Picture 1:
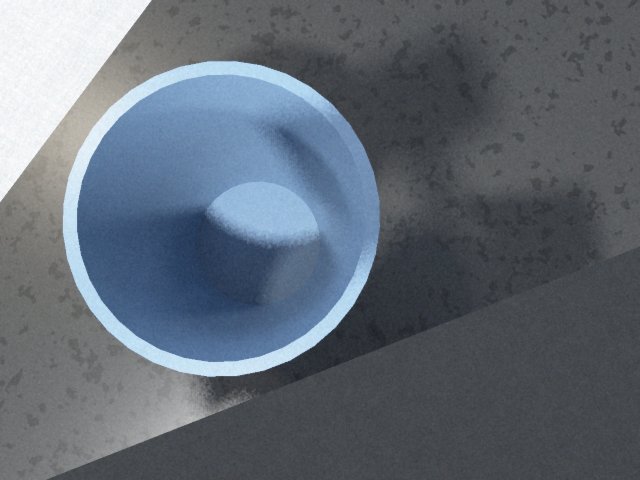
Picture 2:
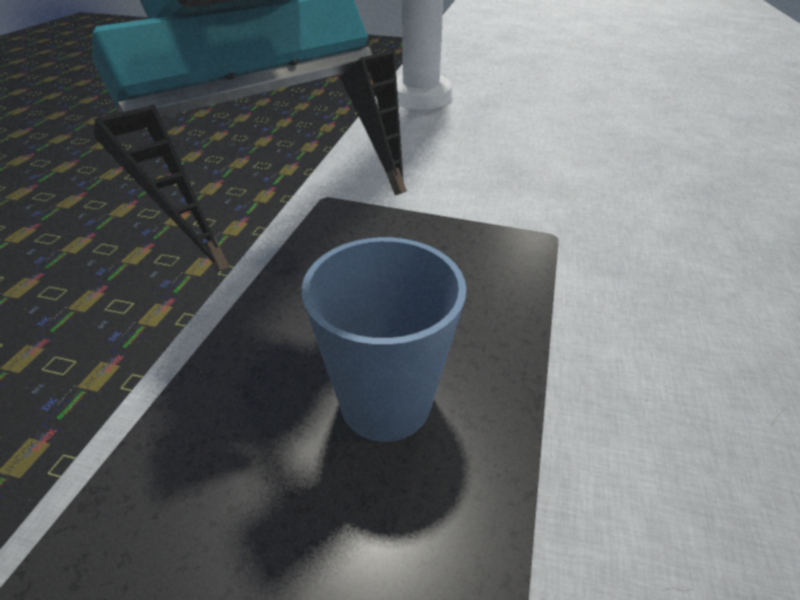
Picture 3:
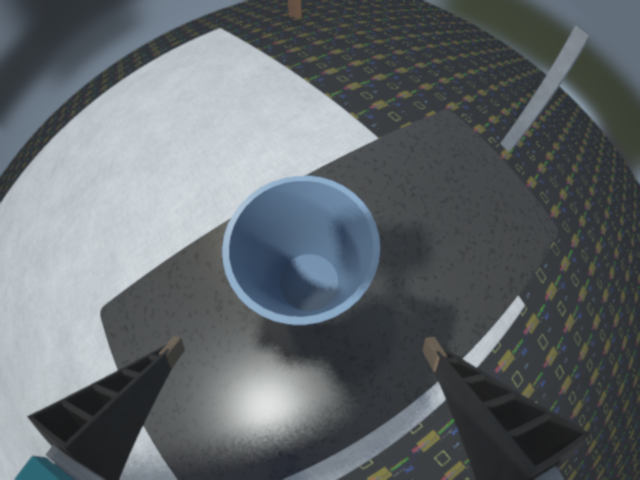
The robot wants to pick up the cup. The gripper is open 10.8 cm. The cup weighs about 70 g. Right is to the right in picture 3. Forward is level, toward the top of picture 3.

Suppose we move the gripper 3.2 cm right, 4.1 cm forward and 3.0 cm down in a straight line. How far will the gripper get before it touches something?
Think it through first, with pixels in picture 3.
Path of the gripper's tip: [299, 352] to [362, 274]
Height above the table: 10.2 cm to 7.2 cm
After 4.1 cm, a finger hits the cup at [241, 289].
Answer: About 4.1 cm
